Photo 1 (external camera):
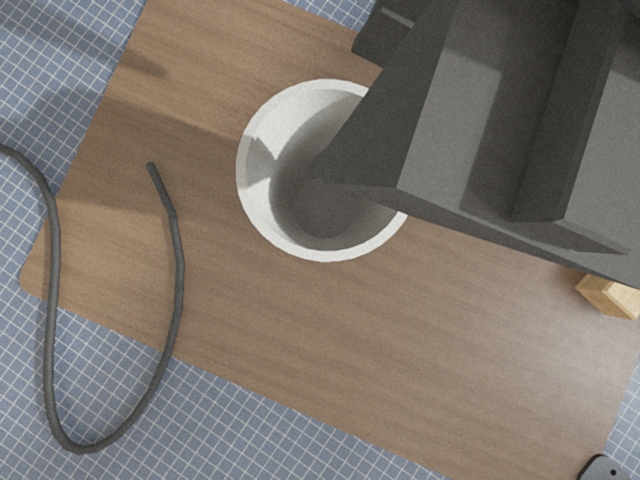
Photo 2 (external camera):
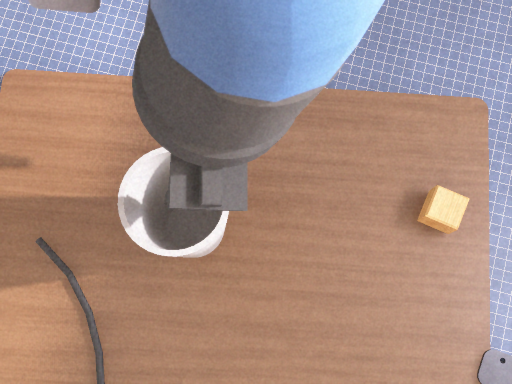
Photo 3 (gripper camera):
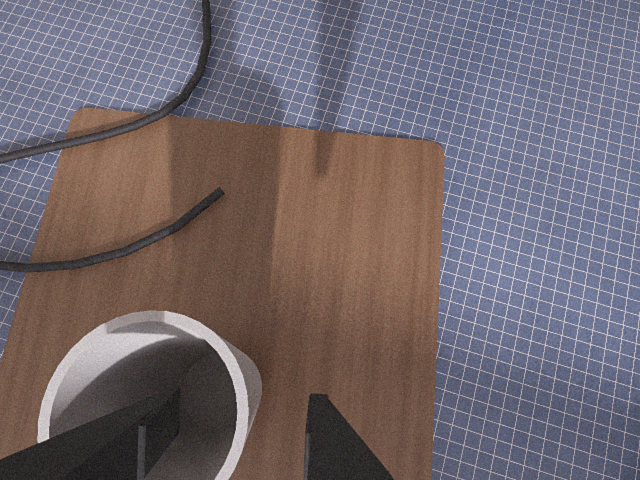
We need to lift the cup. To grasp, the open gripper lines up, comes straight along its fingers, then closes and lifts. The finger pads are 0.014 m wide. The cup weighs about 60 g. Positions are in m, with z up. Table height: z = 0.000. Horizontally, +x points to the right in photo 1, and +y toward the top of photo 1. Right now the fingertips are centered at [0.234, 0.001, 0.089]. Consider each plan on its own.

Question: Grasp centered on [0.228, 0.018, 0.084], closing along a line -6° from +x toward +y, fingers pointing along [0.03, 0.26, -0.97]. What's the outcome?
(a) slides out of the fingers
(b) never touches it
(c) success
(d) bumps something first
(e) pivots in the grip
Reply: a

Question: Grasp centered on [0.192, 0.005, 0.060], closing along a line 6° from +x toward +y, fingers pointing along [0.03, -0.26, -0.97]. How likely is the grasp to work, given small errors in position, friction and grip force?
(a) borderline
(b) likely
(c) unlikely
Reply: c

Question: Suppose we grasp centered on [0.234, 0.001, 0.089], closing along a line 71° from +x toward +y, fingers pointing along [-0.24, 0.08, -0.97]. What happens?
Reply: It's held firmly, and lifts cleanly.

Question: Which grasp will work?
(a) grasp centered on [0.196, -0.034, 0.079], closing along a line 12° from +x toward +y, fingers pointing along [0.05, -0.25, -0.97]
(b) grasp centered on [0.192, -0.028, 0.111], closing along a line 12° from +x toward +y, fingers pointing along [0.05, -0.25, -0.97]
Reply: (a)

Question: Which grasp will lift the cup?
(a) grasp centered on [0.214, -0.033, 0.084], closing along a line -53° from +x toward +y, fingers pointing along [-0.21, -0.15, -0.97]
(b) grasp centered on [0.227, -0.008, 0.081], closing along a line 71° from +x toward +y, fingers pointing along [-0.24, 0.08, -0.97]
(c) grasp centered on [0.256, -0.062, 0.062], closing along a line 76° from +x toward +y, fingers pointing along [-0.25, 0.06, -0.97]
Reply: (b)
